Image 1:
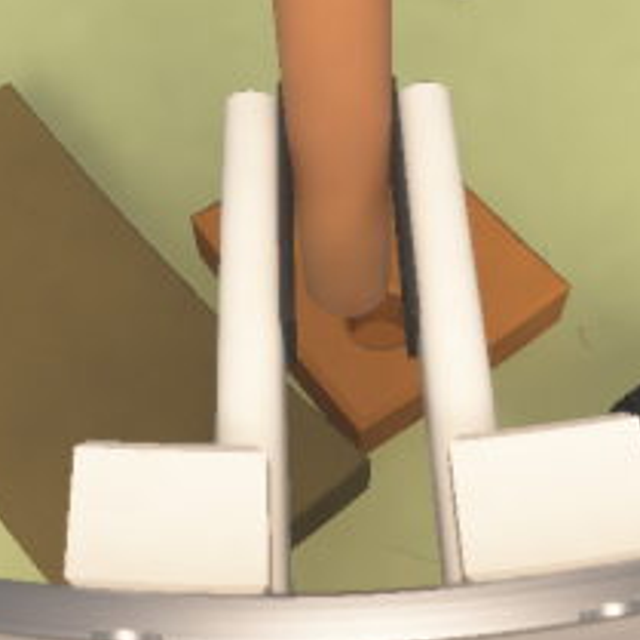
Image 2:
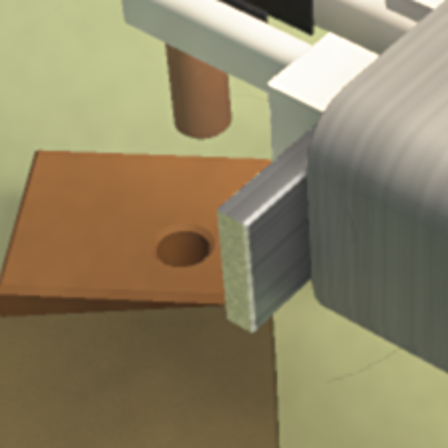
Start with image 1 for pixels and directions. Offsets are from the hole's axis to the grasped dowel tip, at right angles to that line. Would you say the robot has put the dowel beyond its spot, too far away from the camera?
No

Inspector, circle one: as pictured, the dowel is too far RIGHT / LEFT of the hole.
Left

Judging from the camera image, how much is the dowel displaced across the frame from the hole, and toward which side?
5.1 mm toward the left
